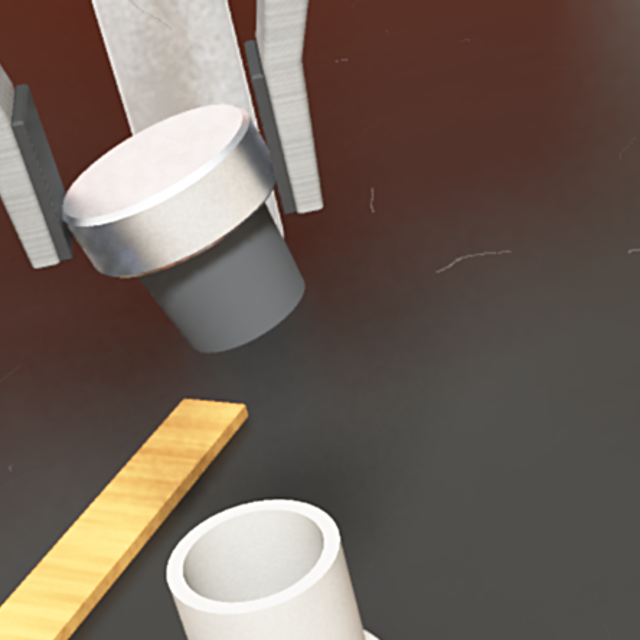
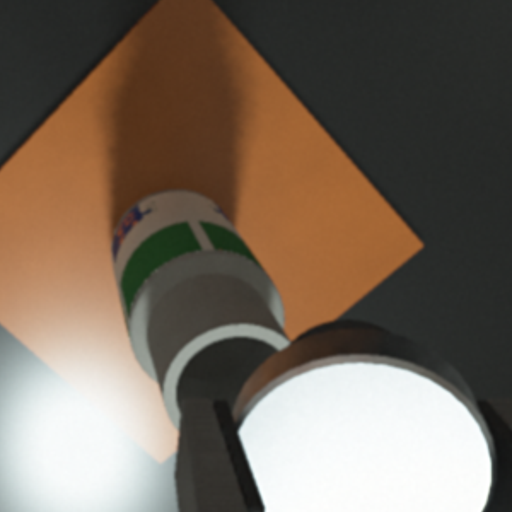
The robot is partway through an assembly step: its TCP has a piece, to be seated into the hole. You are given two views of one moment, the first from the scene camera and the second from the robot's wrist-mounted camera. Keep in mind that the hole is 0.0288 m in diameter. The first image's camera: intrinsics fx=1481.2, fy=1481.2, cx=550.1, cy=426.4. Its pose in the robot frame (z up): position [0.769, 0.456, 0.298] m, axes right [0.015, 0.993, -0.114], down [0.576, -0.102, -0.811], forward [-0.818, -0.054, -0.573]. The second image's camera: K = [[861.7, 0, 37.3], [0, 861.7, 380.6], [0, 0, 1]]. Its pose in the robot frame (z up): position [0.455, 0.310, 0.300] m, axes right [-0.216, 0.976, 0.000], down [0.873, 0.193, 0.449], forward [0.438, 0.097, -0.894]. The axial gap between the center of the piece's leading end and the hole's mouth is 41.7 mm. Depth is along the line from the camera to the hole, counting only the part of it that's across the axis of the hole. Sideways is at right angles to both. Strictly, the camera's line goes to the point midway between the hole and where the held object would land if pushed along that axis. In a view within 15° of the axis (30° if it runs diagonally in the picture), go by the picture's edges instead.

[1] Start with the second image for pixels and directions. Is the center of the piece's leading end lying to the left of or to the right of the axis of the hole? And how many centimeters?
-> 2.0 cm right
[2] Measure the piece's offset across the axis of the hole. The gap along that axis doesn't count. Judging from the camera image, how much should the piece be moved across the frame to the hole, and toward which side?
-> 20 mm toward the left
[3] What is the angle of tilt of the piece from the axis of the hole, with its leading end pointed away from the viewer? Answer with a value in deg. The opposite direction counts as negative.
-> 10
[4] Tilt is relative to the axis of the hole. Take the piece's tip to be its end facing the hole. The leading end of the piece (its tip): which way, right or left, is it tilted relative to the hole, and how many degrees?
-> Right, 12°
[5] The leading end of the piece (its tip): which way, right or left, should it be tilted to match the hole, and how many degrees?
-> Left, 12°
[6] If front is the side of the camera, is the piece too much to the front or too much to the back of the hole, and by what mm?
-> Too much to the front, 14 mm.
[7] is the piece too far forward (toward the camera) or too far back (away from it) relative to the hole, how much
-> too far forward, 14 mm
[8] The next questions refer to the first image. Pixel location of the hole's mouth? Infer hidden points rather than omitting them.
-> (253, 554)
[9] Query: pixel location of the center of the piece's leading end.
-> (246, 311)
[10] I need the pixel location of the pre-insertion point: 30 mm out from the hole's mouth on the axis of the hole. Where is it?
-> (217, 433)
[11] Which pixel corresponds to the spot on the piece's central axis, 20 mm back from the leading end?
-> (195, 228)
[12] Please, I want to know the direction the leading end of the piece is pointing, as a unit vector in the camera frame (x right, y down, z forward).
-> [0.38, 0.74, 0.55]
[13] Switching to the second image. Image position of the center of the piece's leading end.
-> (343, 383)
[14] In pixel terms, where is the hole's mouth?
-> (234, 390)
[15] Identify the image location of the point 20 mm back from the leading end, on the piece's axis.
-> (349, 430)
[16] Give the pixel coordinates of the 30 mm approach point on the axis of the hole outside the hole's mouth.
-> (263, 454)
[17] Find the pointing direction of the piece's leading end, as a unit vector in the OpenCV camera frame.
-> [0.27, -0.40, 0.88]
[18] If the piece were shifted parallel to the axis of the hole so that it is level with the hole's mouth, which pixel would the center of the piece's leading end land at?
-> (286, 302)
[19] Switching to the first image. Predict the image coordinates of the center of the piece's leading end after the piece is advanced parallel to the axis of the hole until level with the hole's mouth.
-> (291, 478)
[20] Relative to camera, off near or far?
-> Far
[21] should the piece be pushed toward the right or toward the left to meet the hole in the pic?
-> toward the left
